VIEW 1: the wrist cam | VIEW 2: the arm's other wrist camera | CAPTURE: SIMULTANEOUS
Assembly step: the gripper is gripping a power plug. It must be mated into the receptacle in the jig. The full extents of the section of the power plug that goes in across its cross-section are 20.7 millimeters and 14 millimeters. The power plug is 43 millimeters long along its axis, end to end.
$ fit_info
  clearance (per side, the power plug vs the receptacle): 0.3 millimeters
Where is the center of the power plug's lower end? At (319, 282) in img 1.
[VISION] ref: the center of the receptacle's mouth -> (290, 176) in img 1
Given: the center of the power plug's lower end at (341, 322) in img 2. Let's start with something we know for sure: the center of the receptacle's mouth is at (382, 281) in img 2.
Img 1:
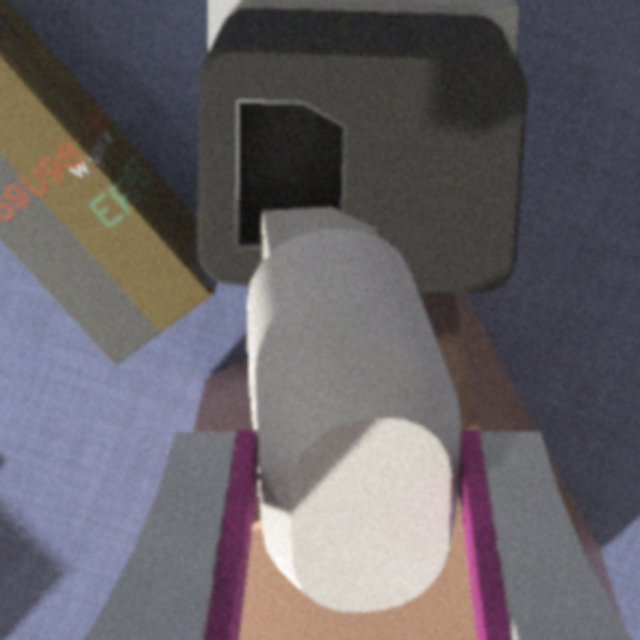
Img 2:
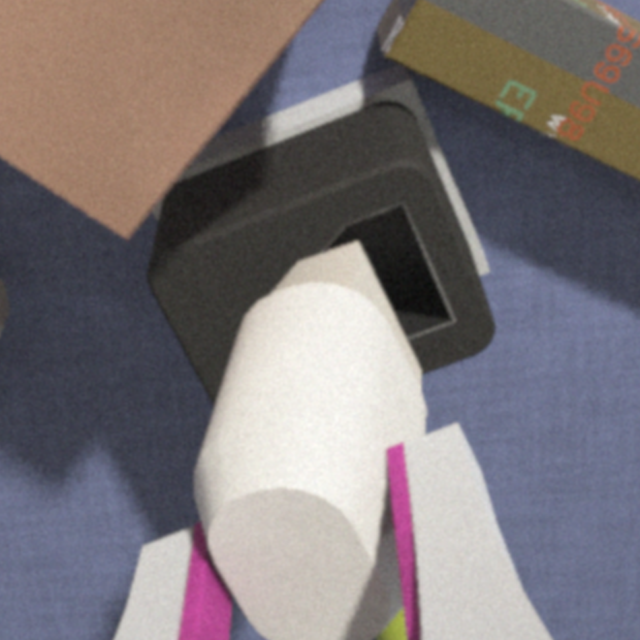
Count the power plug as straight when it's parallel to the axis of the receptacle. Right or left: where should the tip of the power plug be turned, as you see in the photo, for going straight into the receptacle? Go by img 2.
left

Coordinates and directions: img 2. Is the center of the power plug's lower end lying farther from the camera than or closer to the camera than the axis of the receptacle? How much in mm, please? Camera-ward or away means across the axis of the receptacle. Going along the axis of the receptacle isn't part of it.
5.5 mm closer

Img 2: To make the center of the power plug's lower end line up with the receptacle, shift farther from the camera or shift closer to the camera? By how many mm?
5.5 mm farther

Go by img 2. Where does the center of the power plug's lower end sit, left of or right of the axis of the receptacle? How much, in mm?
6.5 mm left

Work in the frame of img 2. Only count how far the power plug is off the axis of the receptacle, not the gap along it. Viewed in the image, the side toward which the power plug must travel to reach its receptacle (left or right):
Right

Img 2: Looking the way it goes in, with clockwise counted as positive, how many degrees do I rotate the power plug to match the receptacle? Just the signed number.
+2

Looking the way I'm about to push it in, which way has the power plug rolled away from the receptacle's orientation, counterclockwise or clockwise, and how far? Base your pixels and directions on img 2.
Counterclockwise, 2°.

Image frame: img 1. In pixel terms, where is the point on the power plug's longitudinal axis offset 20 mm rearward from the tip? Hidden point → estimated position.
(339, 373)

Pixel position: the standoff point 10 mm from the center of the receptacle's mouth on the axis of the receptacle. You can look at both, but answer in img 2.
(389, 318)

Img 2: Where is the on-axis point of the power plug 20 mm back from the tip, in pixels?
(325, 420)

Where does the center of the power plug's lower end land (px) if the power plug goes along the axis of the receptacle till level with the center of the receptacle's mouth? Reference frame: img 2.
(334, 253)

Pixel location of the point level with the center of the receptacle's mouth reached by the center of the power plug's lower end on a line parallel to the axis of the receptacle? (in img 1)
(323, 224)
